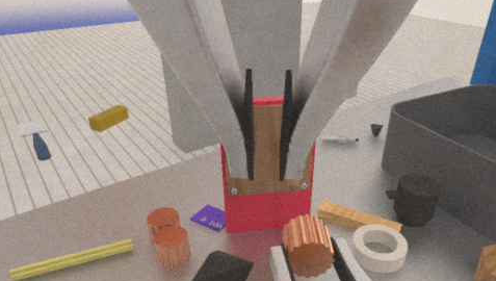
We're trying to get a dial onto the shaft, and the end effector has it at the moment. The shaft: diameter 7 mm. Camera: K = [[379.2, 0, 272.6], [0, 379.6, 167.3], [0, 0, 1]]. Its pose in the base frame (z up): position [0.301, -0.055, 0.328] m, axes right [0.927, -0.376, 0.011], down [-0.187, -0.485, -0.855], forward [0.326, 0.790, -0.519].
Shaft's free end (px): [295, 188]
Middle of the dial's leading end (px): [304, 232]
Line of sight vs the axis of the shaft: 37°
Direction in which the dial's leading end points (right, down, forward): [-0.05, -0.51, 0.86]
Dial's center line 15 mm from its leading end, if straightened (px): [311, 251]
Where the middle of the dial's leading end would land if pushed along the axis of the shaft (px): [294, 201]

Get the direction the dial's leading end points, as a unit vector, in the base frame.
[0.33, 0.94, -0.01]

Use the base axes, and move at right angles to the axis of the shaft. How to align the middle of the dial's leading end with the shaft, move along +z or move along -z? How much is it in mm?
10.1 mm +z

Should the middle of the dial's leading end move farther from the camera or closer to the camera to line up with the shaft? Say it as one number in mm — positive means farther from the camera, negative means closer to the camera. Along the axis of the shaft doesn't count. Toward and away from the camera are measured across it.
-9.5

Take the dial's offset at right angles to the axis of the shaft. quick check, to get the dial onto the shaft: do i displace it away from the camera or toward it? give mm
toward the camera, 9.5 mm

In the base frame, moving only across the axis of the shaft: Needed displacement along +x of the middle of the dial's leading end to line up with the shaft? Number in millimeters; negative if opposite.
0.2

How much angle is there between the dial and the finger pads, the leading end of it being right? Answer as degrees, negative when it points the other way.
8

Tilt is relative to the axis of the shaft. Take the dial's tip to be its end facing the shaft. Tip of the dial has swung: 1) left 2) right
2

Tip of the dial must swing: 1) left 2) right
1
